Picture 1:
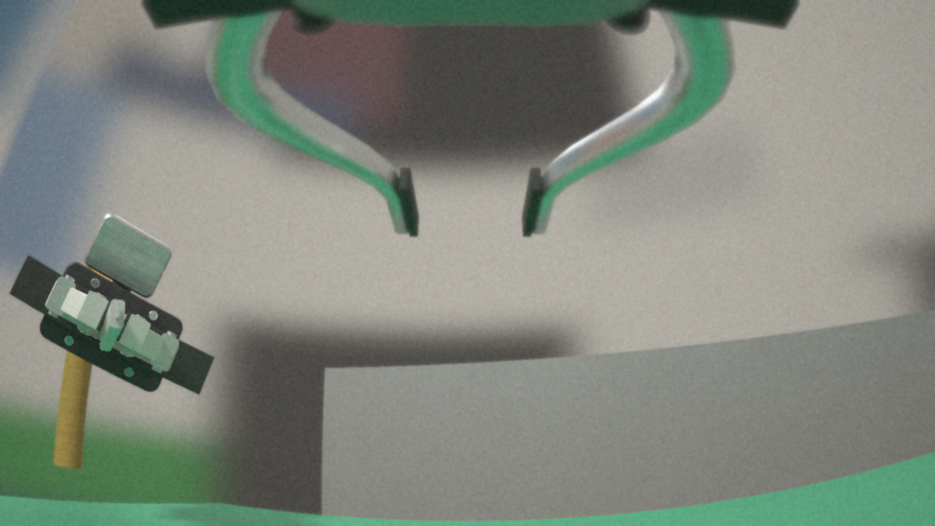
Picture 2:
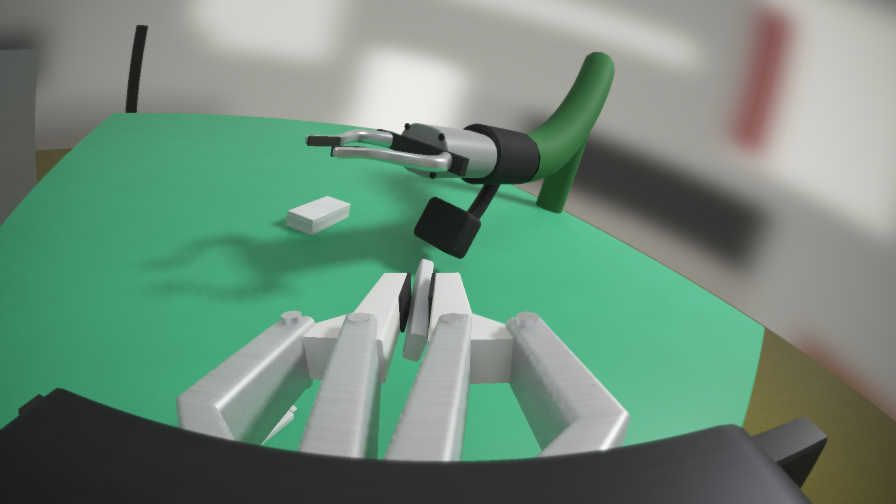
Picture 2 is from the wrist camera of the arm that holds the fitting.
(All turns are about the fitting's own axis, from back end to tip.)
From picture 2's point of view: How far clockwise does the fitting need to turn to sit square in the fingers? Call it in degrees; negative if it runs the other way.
-20.6
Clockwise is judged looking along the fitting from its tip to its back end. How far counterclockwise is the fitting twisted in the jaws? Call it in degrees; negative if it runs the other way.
20.6
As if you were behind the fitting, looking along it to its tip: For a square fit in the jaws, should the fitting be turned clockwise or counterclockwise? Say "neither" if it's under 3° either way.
counterclockwise
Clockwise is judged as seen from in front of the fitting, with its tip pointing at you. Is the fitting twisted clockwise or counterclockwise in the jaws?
counterclockwise
